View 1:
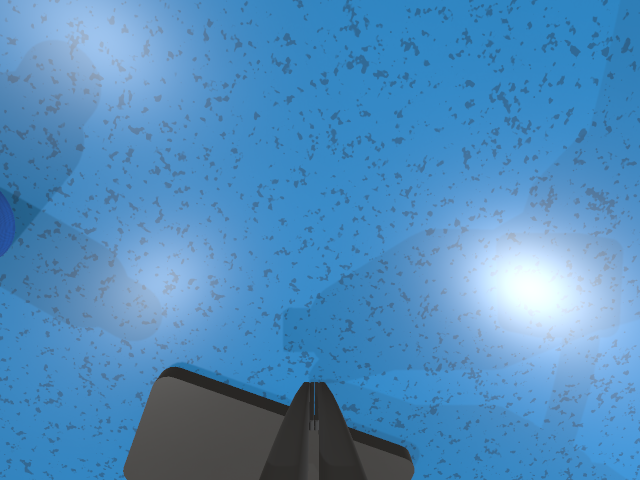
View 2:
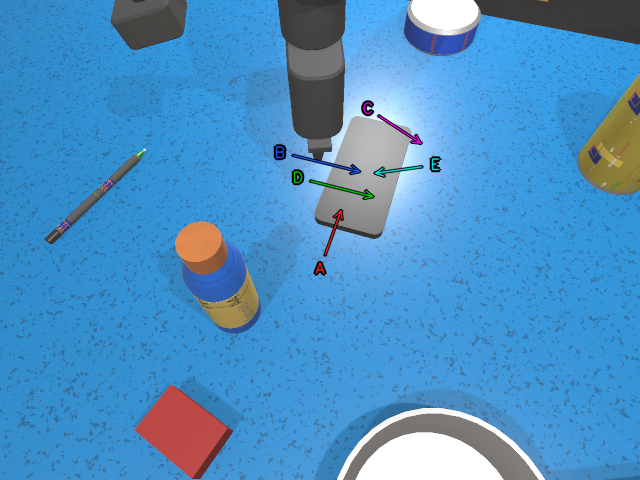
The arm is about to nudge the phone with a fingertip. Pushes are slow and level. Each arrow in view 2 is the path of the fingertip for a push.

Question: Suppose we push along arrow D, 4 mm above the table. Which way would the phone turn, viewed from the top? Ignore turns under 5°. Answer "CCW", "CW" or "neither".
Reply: CCW

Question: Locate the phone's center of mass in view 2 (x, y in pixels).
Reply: [365, 173]
